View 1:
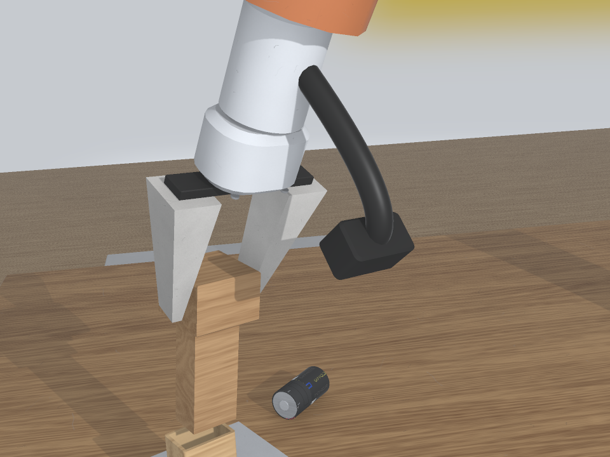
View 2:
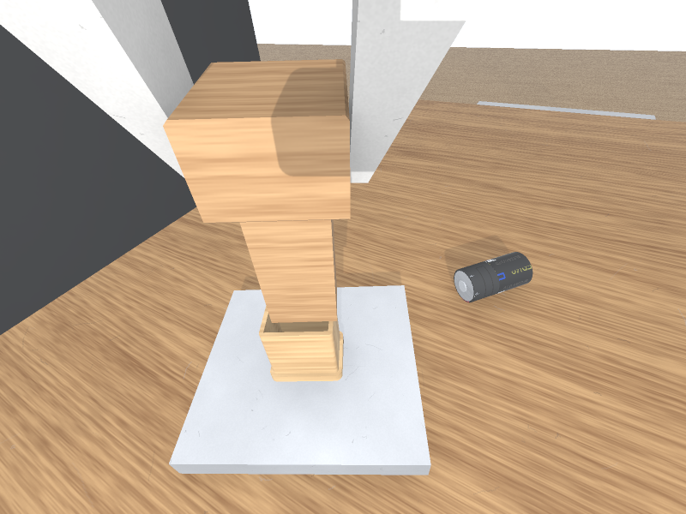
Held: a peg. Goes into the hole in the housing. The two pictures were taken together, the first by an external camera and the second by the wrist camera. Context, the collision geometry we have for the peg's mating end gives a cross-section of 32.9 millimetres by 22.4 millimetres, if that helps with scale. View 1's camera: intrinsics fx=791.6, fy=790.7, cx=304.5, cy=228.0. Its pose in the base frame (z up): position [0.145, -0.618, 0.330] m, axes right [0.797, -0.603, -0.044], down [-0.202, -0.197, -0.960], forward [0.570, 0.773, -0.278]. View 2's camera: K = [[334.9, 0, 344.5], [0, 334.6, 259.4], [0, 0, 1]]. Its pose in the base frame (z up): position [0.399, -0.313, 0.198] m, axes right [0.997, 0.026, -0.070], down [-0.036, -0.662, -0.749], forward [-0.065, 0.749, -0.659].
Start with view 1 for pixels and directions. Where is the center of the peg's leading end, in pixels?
(206, 418)

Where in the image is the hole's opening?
(199, 433)

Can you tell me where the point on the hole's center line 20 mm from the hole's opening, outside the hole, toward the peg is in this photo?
(197, 406)

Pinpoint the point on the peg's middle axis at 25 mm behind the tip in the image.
(206, 385)

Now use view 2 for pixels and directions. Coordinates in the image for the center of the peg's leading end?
(305, 303)

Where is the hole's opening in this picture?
(298, 314)

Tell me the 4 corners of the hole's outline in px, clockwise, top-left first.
(271, 298), (330, 297), (328, 331), (263, 332)

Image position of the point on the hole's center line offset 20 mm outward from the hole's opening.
(292, 288)

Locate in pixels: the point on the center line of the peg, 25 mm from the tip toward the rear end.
(300, 272)

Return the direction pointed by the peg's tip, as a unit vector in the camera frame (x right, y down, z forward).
[0.02, 0.69, 0.73]

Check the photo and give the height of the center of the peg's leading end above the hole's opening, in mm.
9

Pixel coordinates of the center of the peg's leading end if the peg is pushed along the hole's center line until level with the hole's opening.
(308, 314)

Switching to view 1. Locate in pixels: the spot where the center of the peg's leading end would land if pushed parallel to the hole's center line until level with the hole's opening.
(207, 430)

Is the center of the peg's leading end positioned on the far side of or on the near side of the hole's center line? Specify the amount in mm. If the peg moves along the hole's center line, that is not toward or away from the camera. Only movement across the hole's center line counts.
2 mm to the far side

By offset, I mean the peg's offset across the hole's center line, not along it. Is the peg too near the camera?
No

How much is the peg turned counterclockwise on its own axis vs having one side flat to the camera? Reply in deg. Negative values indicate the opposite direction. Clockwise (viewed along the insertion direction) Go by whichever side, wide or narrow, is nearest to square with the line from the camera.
+34

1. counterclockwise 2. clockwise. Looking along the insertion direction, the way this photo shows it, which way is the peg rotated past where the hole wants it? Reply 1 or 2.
1

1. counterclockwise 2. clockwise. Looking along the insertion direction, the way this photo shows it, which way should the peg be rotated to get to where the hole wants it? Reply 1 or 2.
2

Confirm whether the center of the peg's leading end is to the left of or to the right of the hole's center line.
Right

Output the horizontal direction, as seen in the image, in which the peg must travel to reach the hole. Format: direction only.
left

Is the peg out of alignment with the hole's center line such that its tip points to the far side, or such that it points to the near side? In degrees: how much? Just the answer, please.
3 degrees to the far side

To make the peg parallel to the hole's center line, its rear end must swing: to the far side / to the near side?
Far side
